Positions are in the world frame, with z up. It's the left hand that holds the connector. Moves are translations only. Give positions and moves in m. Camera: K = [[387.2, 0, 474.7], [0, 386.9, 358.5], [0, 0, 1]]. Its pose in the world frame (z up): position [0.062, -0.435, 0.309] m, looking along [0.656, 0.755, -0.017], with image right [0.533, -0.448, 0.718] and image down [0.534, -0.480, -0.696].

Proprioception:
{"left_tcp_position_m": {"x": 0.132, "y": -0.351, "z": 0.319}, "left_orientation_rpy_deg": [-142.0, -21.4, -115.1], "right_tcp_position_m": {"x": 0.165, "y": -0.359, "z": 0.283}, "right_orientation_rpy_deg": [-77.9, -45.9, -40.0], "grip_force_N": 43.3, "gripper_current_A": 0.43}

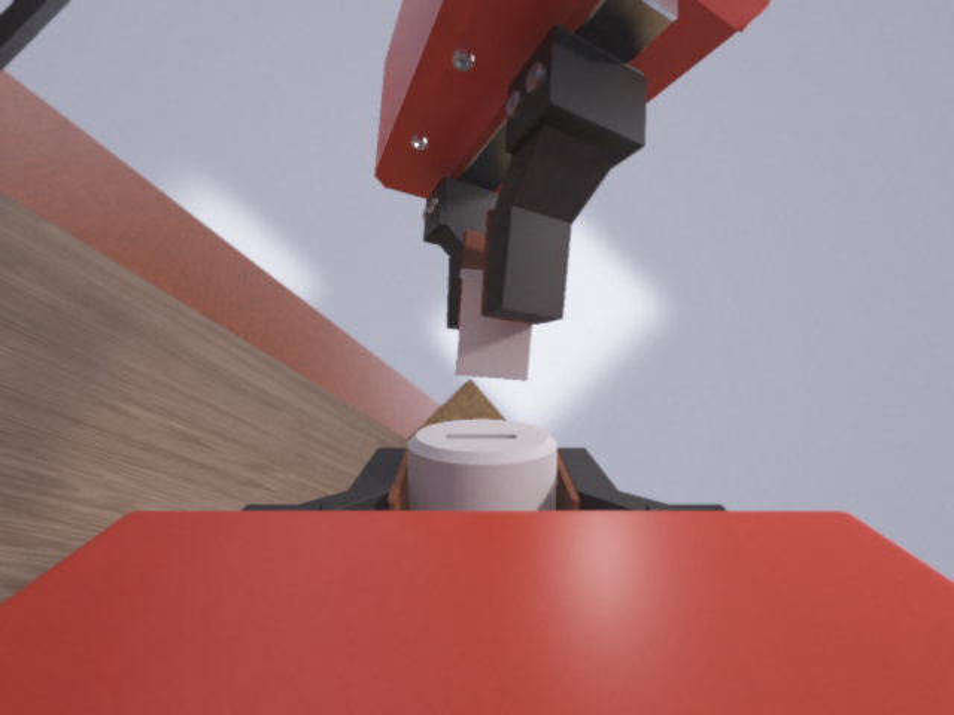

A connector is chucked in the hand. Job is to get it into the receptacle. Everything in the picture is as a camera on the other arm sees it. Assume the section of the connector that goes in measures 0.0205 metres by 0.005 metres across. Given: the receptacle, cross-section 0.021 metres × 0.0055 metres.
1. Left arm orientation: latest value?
[-142.0, -21.4, -115.1]
